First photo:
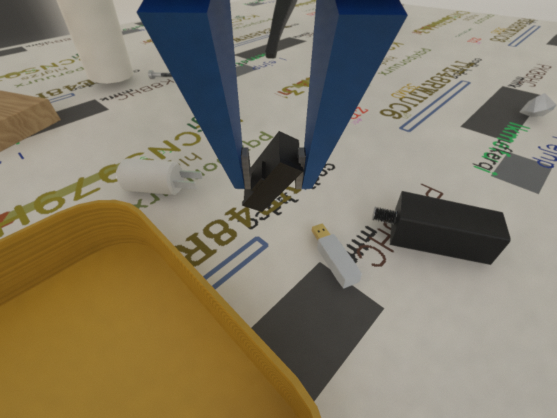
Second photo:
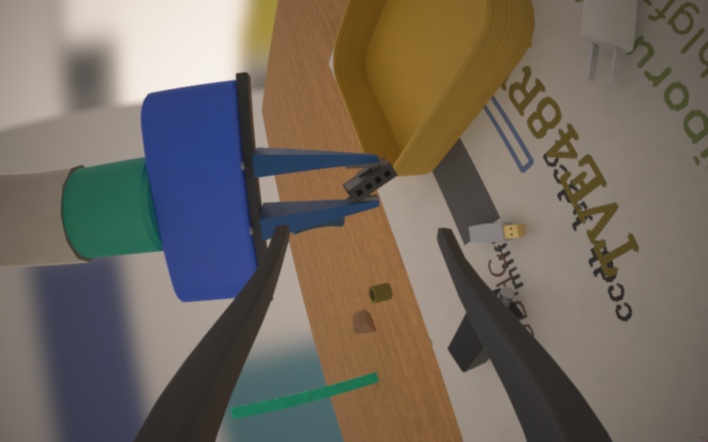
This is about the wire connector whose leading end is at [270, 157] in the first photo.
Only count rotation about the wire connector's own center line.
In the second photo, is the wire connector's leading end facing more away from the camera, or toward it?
Toward
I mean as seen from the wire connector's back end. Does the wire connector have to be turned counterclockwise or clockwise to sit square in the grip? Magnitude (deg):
Counterclockwise, 30 deg
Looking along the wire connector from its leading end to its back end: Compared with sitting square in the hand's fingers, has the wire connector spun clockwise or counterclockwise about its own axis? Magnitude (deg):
Counterclockwise, 30 deg
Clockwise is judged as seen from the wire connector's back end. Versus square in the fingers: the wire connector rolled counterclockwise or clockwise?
Clockwise
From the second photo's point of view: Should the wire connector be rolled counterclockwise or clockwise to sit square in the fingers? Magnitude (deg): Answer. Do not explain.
Clockwise, 30 deg
